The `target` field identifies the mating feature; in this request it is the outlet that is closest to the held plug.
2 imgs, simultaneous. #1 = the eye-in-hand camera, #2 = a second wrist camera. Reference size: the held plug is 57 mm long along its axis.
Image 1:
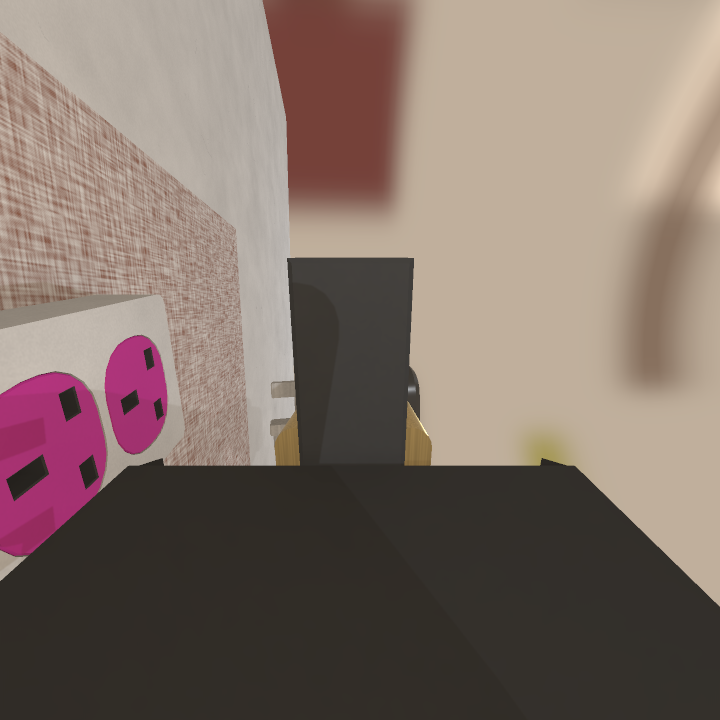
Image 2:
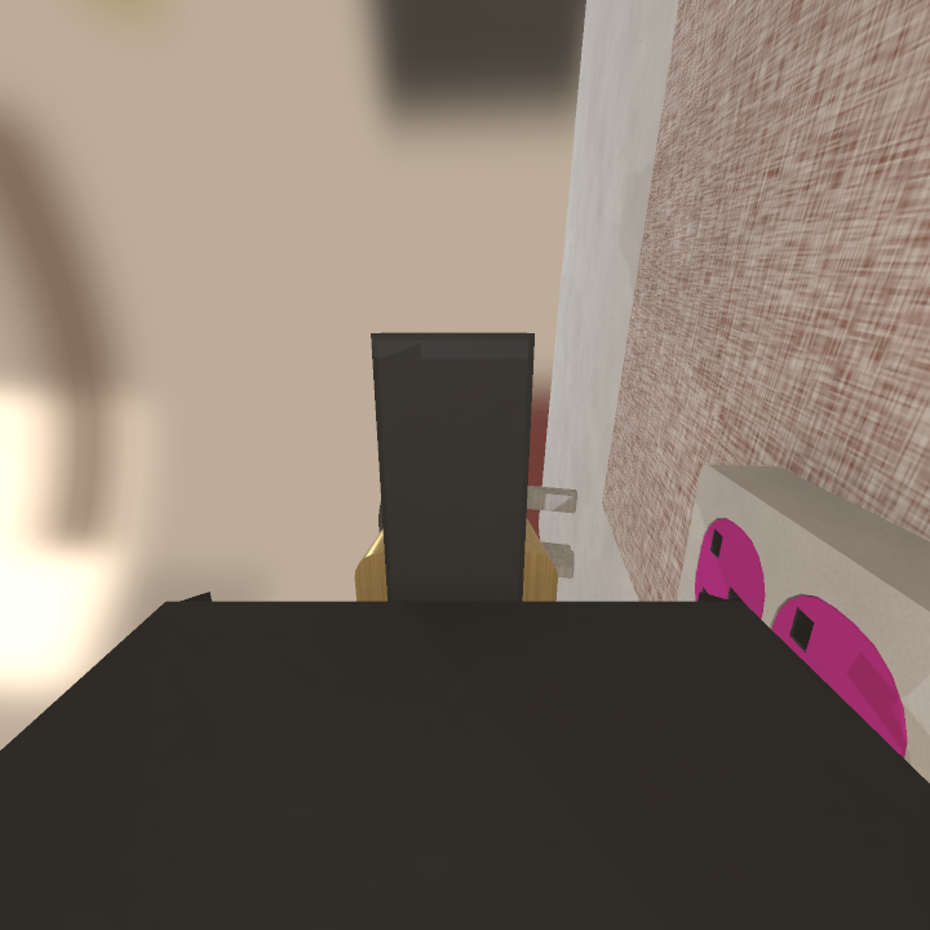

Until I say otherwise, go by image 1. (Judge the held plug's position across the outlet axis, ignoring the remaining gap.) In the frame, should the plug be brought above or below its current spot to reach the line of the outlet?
Above

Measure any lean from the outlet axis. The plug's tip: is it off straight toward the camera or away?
Toward, by 6°.

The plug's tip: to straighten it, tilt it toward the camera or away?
Away, by 6°.

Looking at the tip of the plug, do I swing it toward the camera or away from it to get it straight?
Away

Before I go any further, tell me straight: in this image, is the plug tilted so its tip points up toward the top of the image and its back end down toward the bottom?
No

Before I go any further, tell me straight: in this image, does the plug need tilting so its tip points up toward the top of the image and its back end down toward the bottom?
Yes

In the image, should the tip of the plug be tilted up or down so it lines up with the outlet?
up

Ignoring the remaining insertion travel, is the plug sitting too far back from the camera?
Yes.

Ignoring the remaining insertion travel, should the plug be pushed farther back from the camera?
No.

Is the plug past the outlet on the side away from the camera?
Yes
